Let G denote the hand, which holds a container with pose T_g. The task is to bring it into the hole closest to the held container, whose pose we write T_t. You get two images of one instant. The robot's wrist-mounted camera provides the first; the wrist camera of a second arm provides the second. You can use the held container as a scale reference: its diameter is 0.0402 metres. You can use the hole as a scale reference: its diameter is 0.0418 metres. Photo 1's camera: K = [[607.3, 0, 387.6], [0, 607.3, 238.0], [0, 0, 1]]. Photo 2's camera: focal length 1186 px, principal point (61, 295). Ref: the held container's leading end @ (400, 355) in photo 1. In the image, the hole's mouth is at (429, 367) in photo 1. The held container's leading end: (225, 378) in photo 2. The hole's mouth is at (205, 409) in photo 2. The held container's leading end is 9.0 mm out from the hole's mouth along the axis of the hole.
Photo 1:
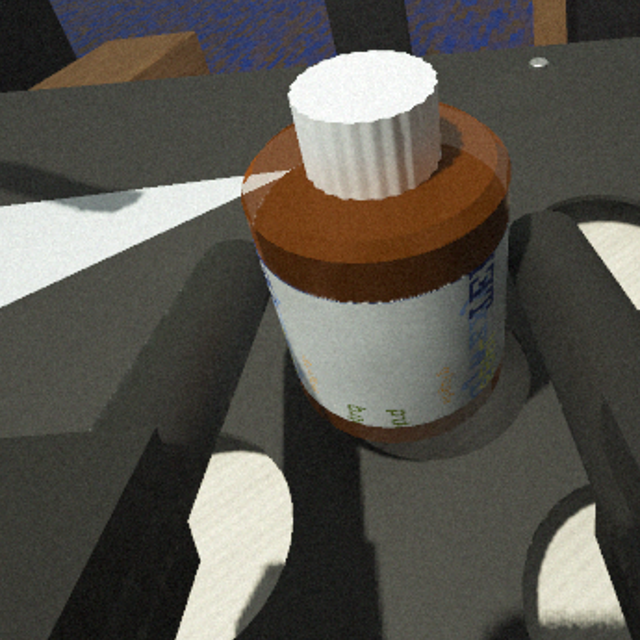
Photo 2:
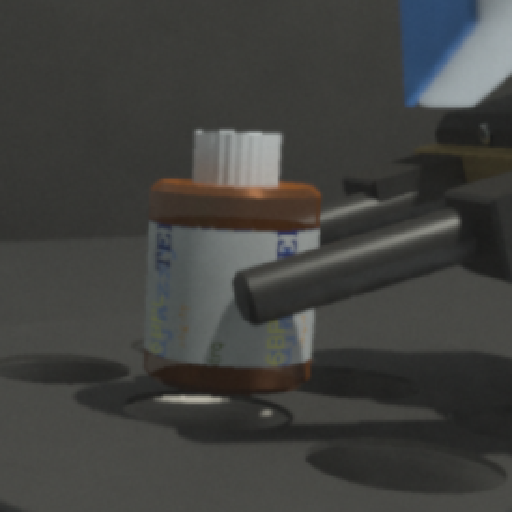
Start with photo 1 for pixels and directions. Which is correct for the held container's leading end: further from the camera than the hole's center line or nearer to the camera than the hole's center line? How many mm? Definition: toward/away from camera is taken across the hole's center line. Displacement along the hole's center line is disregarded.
Nearer, 3 mm
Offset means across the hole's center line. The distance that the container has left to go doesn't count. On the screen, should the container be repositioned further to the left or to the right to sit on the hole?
It should be repositioned further to the right.
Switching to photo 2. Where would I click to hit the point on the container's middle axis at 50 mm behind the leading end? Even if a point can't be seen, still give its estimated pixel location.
(236, 172)
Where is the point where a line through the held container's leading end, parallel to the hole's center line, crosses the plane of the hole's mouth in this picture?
(223, 414)
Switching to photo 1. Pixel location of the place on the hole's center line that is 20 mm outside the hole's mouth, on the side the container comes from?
(424, 304)
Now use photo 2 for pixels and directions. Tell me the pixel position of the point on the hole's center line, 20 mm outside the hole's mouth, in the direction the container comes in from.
(209, 329)
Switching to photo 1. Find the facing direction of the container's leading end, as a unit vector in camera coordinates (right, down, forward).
[0.10, 0.74, 0.66]
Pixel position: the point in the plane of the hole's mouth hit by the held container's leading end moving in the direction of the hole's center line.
(404, 382)
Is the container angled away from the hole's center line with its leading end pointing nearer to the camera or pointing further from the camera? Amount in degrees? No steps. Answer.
0.0 degrees
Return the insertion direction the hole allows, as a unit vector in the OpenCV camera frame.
[0.10, 0.74, 0.66]
